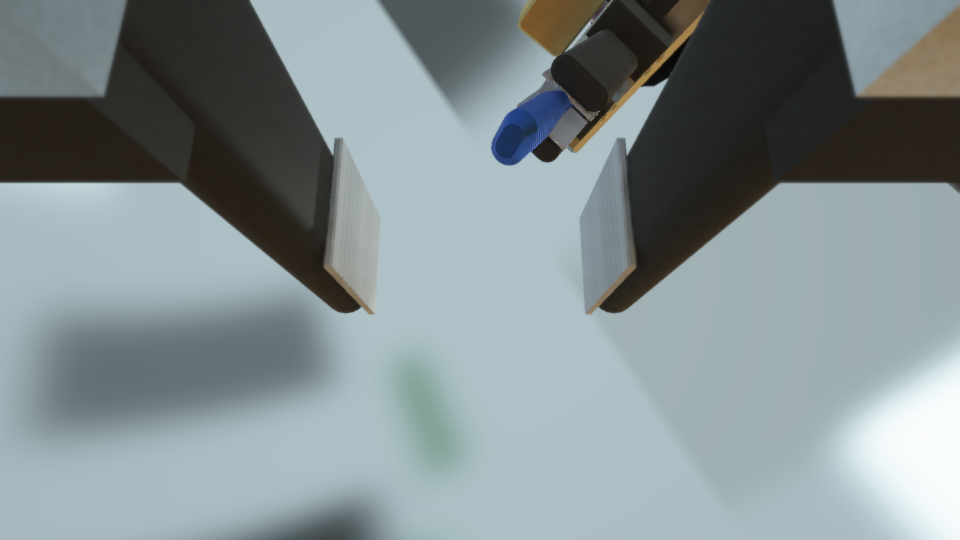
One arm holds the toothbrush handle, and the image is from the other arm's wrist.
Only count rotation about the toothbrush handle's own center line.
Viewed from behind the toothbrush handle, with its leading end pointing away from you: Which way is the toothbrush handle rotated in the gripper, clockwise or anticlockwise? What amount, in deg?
clockwise, 10.4°
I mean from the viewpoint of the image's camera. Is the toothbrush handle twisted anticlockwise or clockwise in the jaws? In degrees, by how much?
anticlockwise, 10.4°
